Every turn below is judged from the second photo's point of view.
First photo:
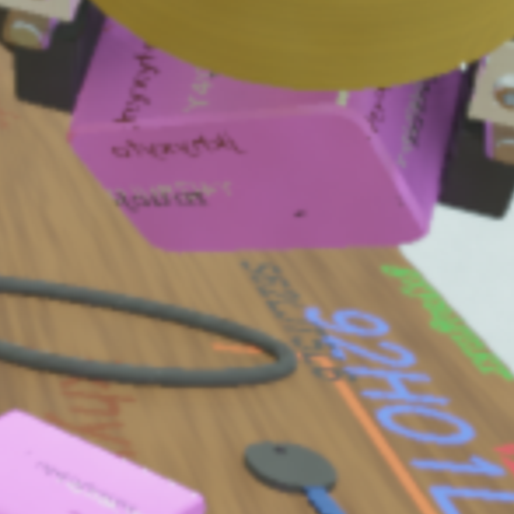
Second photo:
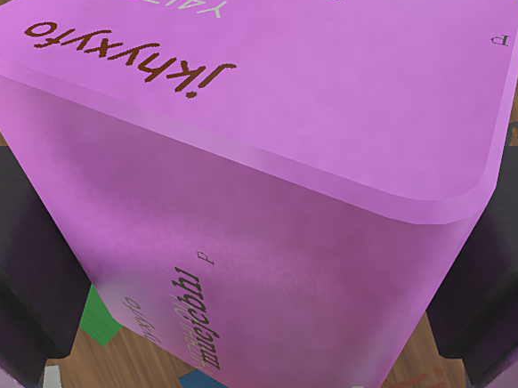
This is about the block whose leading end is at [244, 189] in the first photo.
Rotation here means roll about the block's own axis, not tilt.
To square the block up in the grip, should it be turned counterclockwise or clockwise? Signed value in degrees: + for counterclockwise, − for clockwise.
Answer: 29
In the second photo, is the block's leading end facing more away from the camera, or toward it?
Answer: away
